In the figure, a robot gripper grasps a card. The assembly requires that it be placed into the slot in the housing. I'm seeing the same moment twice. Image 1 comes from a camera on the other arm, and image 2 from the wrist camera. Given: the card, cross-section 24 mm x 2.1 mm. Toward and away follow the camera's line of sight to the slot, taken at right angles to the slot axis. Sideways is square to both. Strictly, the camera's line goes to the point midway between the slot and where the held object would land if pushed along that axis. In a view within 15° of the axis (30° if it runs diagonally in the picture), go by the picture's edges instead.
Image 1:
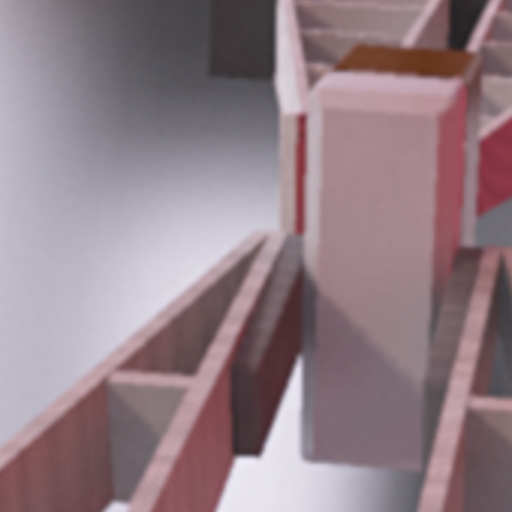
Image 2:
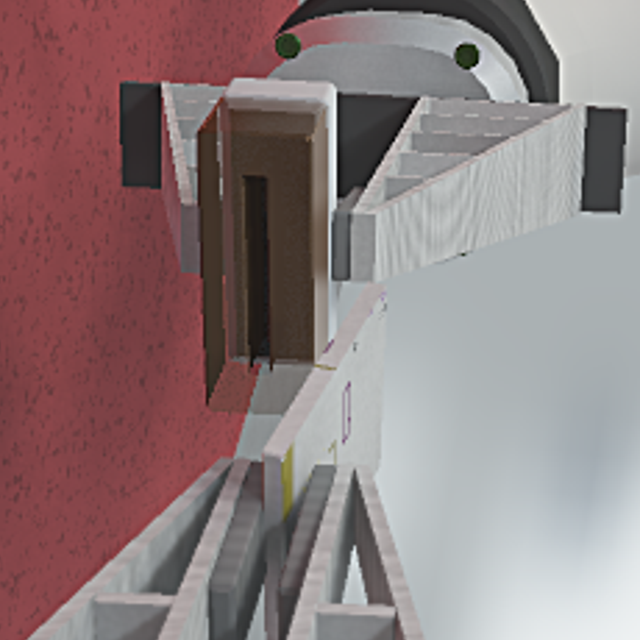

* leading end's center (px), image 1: (286, 224)
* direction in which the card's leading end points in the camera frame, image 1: [-0.23, 0.06, -0.97]
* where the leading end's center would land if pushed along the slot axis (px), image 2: (386, 328)
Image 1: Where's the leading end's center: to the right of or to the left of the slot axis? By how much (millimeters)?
left, 15.4 mm
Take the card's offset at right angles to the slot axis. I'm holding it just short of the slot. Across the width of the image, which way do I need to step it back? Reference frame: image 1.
To the right.
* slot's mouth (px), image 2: (256, 279)
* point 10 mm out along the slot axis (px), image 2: (242, 311)
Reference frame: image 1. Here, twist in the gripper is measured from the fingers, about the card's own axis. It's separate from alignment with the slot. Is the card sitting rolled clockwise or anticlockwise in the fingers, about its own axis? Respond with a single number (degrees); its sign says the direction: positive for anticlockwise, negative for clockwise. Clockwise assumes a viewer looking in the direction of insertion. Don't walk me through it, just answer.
-2.2
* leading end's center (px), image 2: (374, 375)
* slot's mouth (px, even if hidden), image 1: (410, 218)
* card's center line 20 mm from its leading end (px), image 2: (315, 481)
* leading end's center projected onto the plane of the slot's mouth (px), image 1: (260, 258)
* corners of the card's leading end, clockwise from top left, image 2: (368, 280), (387, 284), (380, 463), (363, 460)
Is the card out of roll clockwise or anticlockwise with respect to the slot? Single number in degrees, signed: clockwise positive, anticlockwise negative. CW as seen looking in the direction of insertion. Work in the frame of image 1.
3.2
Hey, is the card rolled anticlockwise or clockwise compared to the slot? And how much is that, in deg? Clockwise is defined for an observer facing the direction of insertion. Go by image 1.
clockwise, 3.2 degrees
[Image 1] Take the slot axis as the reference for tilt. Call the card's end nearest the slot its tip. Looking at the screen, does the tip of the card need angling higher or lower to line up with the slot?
Lower
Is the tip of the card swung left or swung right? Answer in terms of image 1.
It's swung left.
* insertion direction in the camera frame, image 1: [-0.04, 0.24, -0.97]
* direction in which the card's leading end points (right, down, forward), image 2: [0.22, -0.57, 0.79]
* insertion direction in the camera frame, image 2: [0.01, -0.44, 0.90]
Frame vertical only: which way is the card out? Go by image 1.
Toward the bottom
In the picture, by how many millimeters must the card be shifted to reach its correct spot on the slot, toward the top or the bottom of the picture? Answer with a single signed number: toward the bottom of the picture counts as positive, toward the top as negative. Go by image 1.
-4.4 mm
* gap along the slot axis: 13.5 mm
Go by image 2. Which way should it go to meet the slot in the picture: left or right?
Left
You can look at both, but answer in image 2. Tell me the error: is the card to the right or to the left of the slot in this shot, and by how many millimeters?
To the right, 16.0 millimeters
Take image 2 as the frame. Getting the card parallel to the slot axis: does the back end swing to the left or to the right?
right
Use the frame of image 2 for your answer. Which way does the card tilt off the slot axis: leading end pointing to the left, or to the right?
right
